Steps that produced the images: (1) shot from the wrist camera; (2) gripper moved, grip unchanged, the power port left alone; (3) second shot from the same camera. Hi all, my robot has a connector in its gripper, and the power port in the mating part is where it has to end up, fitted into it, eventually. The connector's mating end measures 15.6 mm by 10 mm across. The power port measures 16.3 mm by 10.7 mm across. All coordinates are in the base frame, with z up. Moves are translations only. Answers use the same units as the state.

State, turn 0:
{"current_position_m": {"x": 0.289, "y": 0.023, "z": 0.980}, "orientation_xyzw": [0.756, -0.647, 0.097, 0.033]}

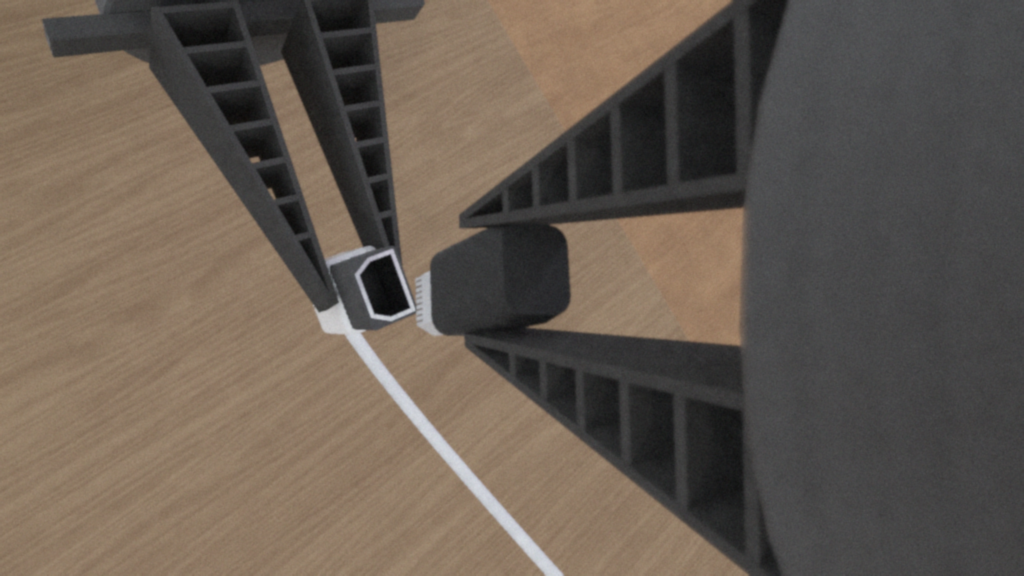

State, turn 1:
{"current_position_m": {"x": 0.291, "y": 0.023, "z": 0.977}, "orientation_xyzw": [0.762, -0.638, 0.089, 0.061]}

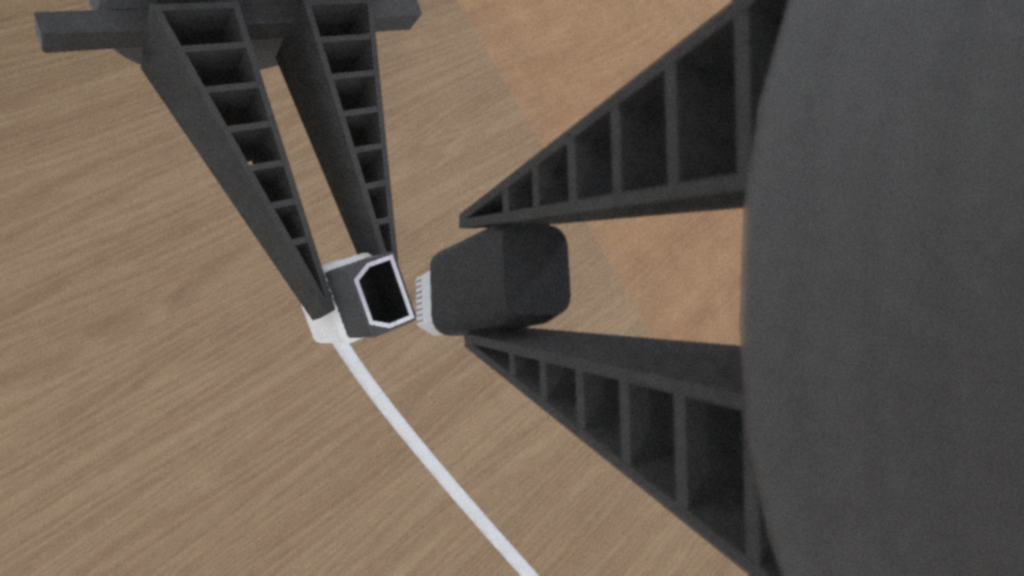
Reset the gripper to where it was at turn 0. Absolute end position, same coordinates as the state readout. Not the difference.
{"x": 0.289, "y": 0.023, "z": 0.980}
